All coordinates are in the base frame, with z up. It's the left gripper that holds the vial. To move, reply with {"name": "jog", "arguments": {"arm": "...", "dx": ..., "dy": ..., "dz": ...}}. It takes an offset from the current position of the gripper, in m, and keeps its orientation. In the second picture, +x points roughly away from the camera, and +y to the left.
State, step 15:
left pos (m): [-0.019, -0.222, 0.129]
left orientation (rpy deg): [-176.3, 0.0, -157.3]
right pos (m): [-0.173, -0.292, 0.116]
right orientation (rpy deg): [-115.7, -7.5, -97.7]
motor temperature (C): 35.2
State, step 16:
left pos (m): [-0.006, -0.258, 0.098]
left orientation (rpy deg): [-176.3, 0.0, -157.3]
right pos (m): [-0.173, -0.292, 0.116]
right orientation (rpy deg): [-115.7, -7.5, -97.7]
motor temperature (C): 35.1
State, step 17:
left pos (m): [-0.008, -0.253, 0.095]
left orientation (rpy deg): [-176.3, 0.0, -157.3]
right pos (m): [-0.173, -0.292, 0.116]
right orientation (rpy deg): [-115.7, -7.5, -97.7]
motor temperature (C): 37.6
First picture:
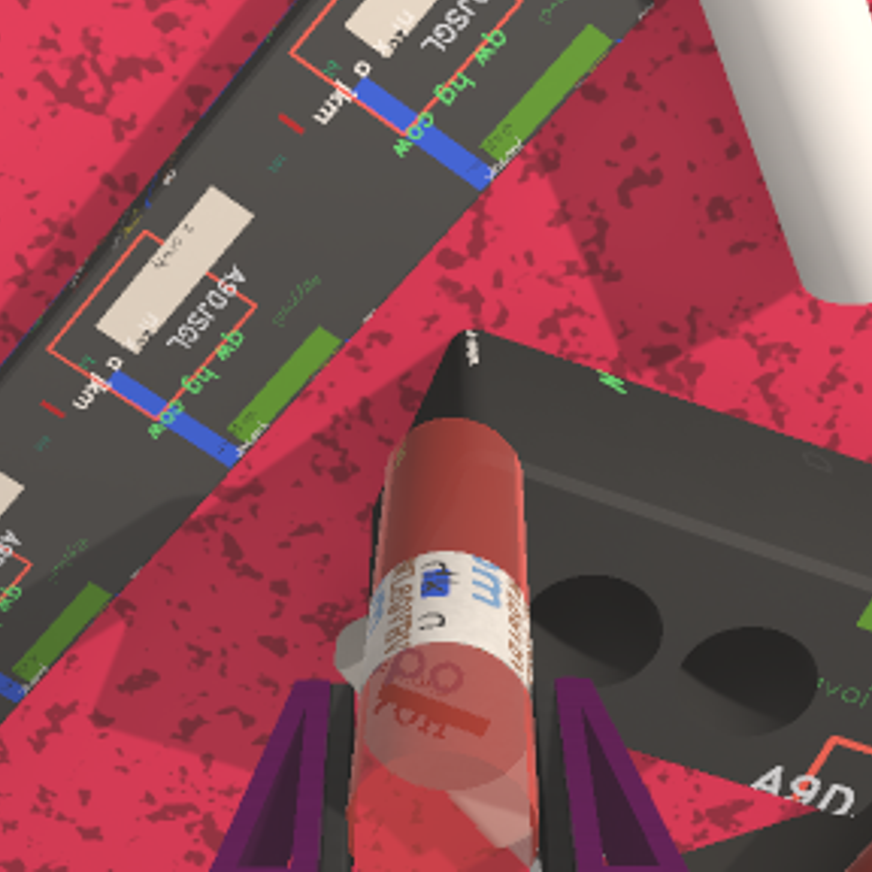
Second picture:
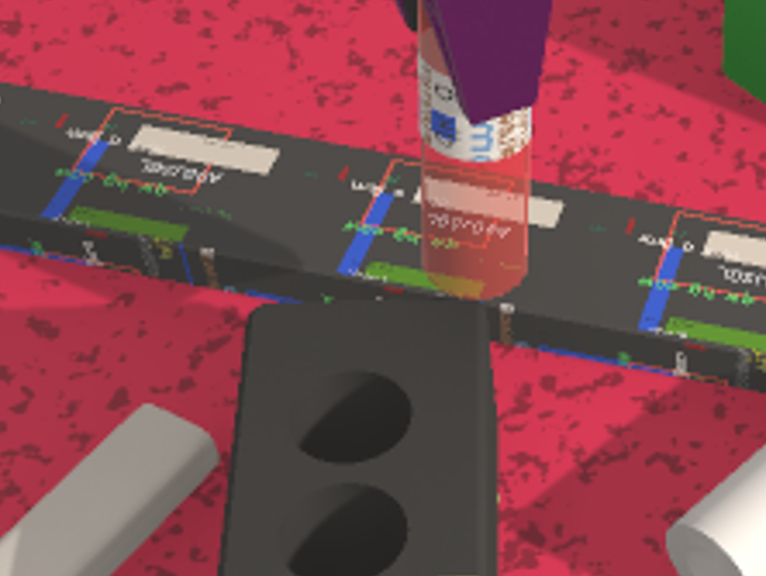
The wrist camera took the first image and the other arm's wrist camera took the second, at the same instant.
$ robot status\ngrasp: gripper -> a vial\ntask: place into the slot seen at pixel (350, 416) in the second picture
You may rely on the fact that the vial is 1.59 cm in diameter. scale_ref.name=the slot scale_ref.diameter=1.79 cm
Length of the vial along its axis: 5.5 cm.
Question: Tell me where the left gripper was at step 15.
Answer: [-0.019, -0.222, 0.129]

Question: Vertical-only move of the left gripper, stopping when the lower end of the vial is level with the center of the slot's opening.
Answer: {"name": "jog", "arguments": {"arm": "left", "dx": 0.000, "dy": 0.000, "dz": -0.004}}
